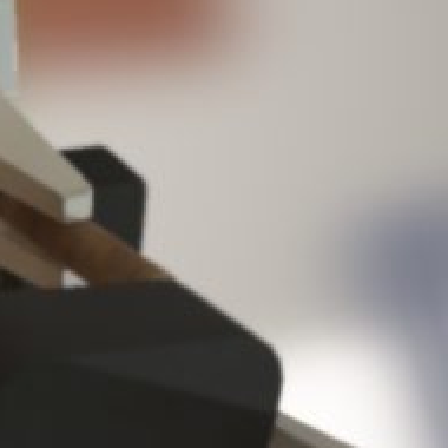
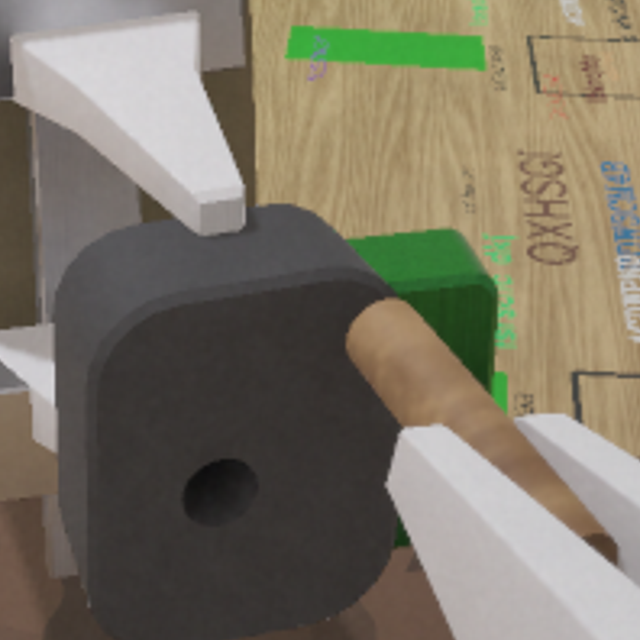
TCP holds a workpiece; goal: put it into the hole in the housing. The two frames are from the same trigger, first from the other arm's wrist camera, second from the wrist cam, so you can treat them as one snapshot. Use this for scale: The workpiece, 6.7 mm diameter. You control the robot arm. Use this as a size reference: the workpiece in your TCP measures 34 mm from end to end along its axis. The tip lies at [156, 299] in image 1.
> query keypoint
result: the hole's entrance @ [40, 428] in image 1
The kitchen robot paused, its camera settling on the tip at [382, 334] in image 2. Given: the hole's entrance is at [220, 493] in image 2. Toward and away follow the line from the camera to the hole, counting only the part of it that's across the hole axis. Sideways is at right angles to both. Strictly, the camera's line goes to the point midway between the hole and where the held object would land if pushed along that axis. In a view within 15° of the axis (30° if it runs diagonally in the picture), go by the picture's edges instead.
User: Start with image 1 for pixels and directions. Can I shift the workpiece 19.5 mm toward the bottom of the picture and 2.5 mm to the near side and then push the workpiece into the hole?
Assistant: Not yet. Tilt the workpiece's rear end 5.8° to the far side, pivoting on its tip. Then make that move, and push it straight in.
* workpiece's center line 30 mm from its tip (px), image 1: [29, 210]
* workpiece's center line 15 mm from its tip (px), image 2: [458, 426]
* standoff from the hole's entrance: 2.3 mm
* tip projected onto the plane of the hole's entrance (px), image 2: [372, 323]
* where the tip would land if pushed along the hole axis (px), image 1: [166, 307]
